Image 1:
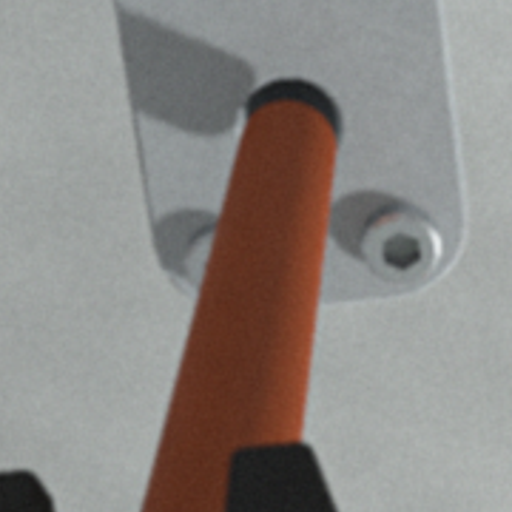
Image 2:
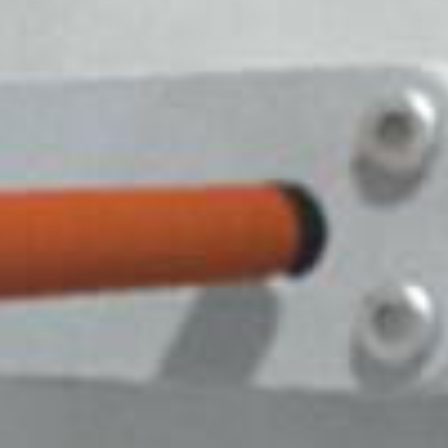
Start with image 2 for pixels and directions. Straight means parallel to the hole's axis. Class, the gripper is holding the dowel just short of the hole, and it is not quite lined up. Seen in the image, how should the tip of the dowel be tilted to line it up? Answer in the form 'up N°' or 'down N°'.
down 3°

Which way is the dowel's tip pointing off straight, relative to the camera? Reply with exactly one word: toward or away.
toward

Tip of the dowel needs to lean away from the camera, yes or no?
Yes

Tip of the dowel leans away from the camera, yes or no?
No
